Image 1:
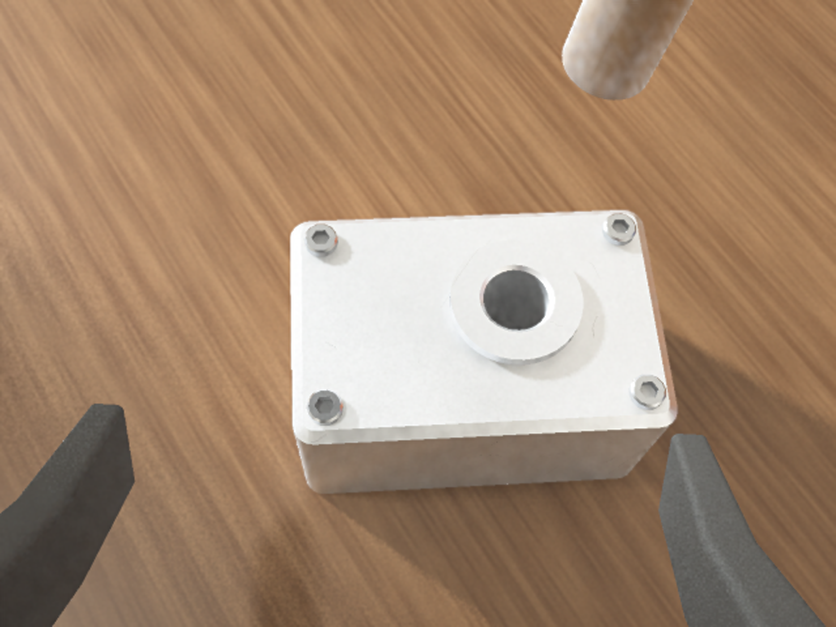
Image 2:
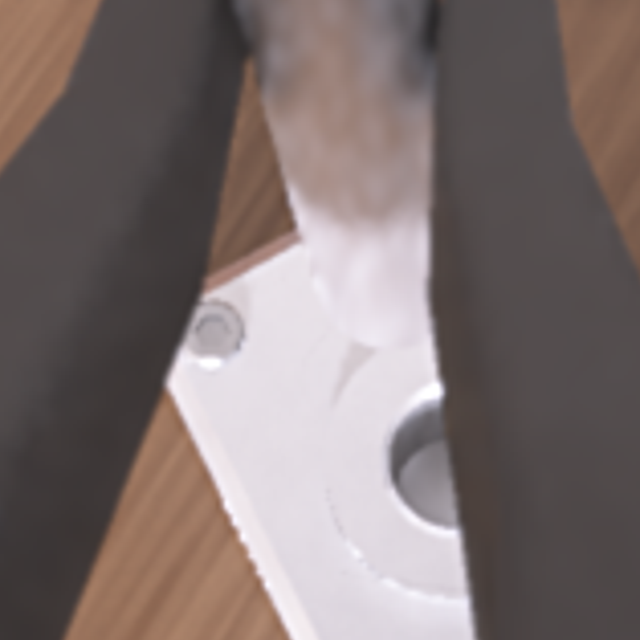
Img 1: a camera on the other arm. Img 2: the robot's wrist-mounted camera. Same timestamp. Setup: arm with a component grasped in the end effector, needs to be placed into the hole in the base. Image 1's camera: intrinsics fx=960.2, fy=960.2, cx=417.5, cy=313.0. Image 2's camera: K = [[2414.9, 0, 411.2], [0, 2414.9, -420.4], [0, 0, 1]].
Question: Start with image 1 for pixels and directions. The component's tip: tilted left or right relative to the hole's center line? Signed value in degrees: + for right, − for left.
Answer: -5.7
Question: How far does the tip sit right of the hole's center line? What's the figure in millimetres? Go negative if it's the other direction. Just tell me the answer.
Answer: 2
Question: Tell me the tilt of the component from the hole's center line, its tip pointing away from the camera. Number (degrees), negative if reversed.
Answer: -2.3
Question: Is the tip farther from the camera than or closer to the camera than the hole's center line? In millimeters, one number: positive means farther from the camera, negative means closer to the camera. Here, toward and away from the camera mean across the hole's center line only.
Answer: 4
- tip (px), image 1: (606, 63)
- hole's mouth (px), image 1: (517, 297)
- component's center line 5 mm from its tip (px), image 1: (620, 34)
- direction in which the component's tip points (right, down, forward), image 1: [-0.14, 0.42, 0.89]
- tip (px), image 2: (394, 269)
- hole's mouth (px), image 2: (454, 458)
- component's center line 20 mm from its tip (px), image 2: (371, 154)
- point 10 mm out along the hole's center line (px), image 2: (454, 436)
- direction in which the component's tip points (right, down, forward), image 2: [0.07, 0.58, 0.81]
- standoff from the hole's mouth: 58 mm
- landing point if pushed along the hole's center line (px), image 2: (409, 439)
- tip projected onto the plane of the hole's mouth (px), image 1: (534, 283)
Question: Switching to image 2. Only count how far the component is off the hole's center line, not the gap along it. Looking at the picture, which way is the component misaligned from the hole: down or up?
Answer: Up
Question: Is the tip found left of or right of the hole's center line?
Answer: left
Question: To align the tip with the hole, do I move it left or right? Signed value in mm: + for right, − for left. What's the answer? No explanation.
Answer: 4
